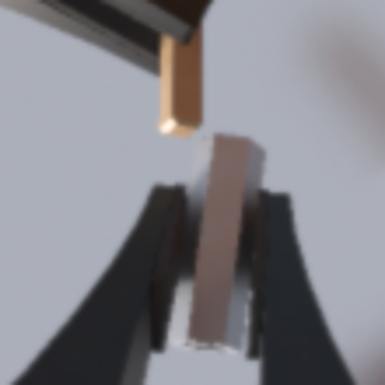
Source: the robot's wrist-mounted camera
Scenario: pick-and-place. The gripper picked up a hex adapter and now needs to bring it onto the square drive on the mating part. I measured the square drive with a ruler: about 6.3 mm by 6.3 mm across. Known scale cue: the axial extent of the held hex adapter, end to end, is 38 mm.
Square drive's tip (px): (181, 131)
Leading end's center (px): (231, 145)
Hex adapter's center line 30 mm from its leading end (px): (210, 302)
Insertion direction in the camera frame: [-0.04, -0.94, 0.35]
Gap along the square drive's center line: 0.0021 m
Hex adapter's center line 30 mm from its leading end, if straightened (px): (235, 301)
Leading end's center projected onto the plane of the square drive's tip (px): (231, 134)
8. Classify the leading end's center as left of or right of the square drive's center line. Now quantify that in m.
Right, 0.0092 m
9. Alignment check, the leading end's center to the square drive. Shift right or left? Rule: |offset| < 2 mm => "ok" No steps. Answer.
Left
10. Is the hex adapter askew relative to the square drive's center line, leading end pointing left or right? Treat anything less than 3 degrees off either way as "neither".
Right
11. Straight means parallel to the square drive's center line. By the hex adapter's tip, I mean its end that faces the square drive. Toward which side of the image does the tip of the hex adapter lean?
Right
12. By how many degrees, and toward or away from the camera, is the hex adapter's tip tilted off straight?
5 degrees, toward the camera.
